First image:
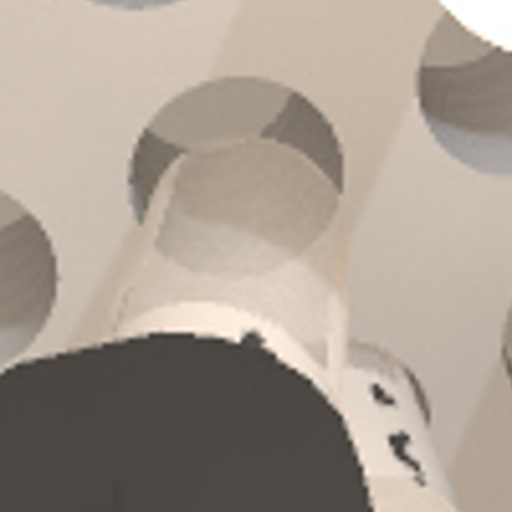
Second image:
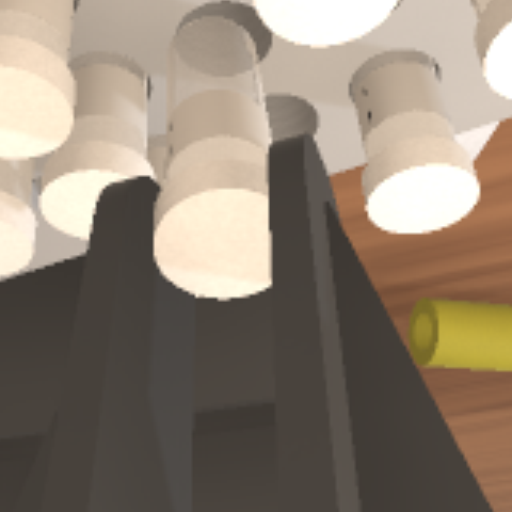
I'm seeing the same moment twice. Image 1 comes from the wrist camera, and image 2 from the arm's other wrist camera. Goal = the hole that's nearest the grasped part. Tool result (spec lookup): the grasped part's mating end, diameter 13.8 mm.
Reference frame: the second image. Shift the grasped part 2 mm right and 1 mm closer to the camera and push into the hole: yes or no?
No. Swing the grasped part's tail end 13° farther from the camera, pivoting on its tip. Then make that move, and guide it straight in.
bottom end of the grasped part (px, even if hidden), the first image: (249, 224)
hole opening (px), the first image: (237, 178)
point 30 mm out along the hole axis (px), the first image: (315, 486)
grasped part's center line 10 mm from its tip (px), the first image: (233, 304)
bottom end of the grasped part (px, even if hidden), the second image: (211, 55)
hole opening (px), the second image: (223, 40)
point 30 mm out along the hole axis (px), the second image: (233, 191)
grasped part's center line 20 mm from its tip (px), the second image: (217, 127)
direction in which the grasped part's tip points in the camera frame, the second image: [-0.05, -0.64, 0.76]
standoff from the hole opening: 3 mm
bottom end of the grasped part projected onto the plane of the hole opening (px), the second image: (211, 44)
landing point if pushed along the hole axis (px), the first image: (244, 205)

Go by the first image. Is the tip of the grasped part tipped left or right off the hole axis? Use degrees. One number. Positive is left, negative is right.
-12

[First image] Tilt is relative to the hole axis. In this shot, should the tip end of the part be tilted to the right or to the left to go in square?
It should be tilted to the left.
